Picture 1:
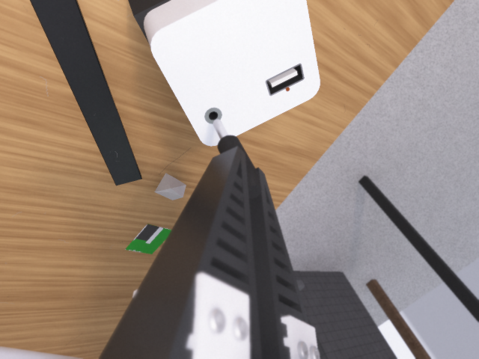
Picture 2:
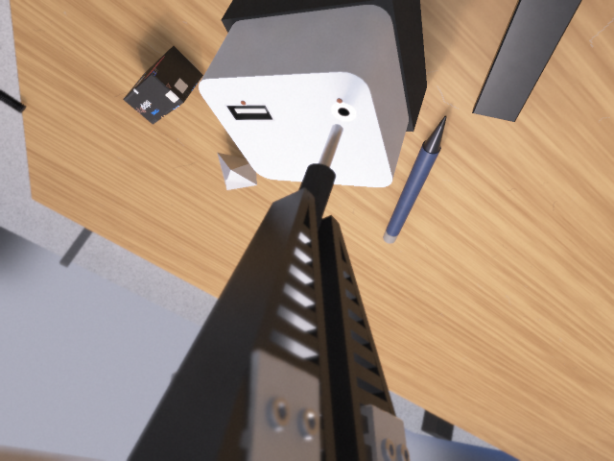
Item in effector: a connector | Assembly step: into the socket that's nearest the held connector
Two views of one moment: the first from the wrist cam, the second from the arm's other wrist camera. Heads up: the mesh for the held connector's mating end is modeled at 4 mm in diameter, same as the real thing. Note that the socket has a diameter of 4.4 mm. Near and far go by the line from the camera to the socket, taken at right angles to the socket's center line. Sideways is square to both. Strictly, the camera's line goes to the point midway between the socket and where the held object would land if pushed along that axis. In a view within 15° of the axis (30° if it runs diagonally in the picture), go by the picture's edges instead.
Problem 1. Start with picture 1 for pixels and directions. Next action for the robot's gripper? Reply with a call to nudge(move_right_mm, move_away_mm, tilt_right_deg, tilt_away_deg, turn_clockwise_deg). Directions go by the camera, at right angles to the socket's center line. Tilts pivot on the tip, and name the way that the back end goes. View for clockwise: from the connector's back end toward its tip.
nudge(0.0, 0.0, 0, 0, 0)
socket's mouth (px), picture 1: [213, 115]
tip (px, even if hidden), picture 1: [216, 122]
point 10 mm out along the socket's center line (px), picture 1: [219, 126]
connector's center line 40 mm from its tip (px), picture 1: [246, 178]
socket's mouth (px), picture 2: [343, 112]
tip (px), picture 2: [338, 126]
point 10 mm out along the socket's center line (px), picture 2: [335, 135]
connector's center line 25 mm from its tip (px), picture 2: [314, 192]
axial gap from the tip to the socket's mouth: 6 mm
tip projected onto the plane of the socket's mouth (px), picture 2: [343, 112]
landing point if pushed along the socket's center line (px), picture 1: [213, 115]
